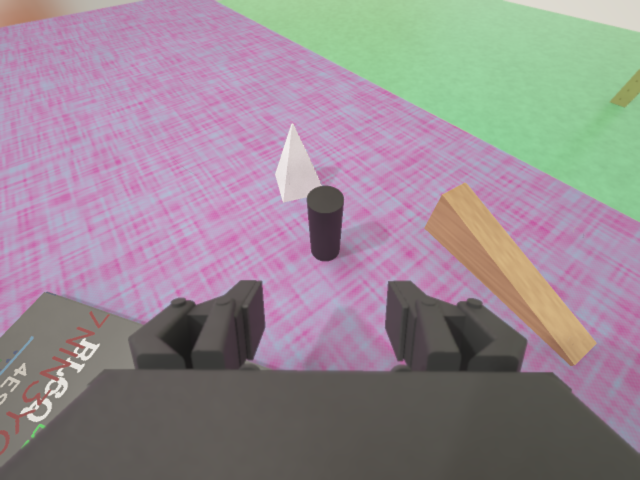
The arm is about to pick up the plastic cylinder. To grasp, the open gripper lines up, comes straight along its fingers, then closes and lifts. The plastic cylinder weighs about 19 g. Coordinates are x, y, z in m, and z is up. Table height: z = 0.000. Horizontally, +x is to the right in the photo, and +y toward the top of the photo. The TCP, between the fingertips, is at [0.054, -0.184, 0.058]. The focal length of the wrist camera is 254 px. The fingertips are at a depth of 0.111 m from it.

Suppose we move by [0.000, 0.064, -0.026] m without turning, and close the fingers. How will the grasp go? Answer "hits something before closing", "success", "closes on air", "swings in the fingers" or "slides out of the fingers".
success

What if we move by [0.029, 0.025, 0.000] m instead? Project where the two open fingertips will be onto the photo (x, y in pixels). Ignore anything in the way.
[329, 254] and [438, 253]

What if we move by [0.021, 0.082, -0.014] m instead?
[314, 192] and [394, 191]

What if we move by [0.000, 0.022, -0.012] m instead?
[274, 272] and [375, 272]

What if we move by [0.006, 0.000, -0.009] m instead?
[280, 311] and [394, 311]

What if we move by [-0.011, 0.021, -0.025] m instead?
[257, 284] and [351, 284]

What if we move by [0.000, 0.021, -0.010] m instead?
[273, 271] and [375, 271]

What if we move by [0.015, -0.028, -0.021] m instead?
[300, 381] and [420, 382]

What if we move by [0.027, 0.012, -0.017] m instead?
[325, 294] and [429, 294]
